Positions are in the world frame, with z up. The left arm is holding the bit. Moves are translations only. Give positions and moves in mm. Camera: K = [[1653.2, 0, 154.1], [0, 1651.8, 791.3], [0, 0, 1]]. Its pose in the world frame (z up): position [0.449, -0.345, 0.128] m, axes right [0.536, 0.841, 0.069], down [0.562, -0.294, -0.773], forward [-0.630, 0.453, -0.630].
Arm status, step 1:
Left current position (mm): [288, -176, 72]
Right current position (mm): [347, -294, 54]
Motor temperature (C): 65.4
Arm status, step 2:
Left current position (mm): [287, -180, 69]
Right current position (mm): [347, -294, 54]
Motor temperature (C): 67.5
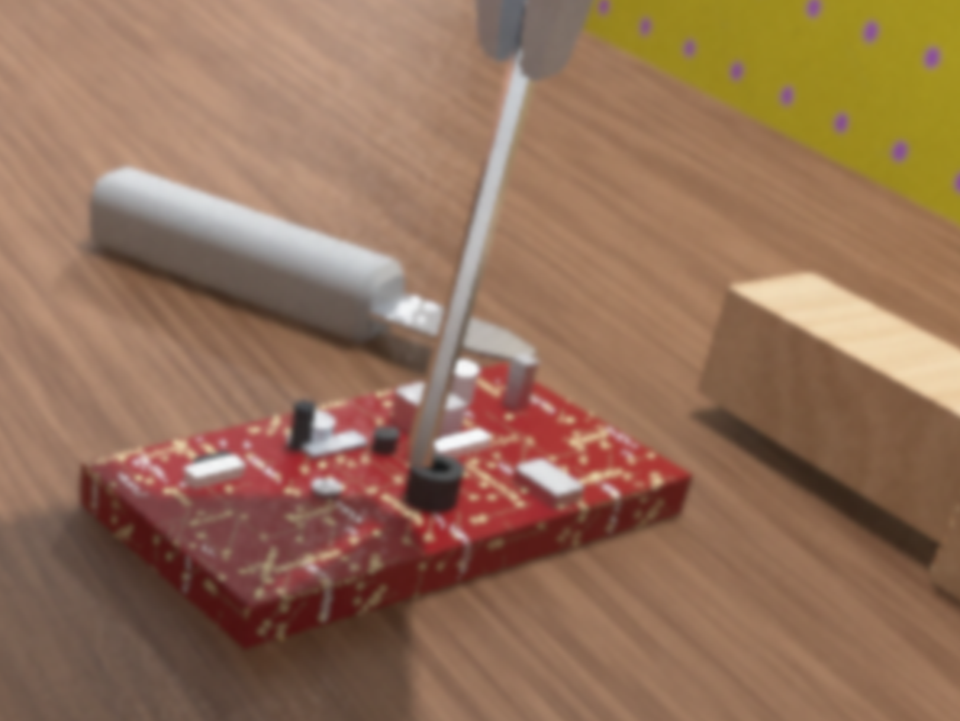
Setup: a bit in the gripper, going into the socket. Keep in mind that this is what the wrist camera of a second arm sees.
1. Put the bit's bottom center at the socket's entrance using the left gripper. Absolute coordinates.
[285, -174, 66]
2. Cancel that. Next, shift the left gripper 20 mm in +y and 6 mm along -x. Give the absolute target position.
[281, -160, 69]
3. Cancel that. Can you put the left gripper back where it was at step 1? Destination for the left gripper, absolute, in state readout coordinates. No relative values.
[288, -176, 72]
